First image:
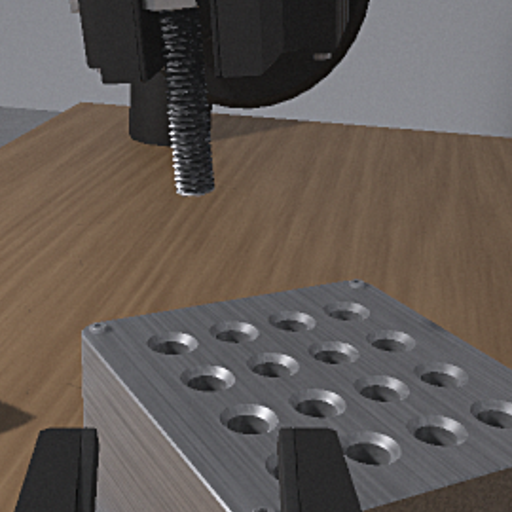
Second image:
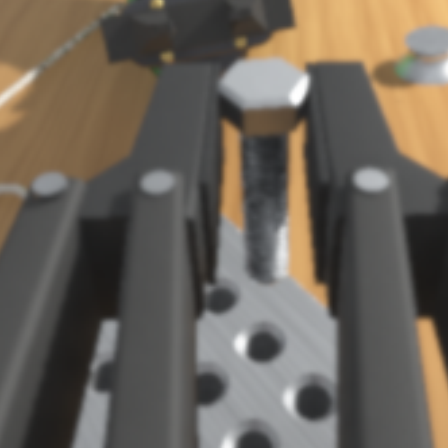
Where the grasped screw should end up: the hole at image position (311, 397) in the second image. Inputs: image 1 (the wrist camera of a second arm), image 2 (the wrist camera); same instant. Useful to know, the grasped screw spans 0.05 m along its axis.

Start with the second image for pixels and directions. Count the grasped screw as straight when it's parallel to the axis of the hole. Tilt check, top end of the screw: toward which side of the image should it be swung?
Left

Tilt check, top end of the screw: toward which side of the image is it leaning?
Right

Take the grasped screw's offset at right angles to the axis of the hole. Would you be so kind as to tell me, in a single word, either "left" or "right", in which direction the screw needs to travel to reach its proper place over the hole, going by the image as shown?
right

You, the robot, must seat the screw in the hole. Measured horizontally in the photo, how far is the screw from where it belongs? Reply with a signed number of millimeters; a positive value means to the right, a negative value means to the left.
-5 mm

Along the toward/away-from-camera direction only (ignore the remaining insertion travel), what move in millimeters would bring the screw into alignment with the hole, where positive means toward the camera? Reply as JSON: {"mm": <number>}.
{"mm": 5}

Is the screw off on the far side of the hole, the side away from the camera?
Yes
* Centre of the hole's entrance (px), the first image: (172, 343)
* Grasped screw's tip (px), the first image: (195, 190)
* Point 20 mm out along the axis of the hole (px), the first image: (174, 276)
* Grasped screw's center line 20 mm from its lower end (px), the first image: (188, 109)
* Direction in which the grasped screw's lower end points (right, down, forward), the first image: [0.09, 0.87, 0.48]
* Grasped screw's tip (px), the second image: (266, 269)
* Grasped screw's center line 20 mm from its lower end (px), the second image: (265, 202)
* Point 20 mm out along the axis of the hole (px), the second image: (304, 352)
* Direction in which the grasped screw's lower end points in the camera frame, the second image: [0.03, 0.81, 0.58]
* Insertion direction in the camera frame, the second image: [0.15, 0.79, 0.60]
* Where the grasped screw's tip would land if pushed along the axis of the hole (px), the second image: (288, 382)
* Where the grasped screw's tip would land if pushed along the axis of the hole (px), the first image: (189, 353)
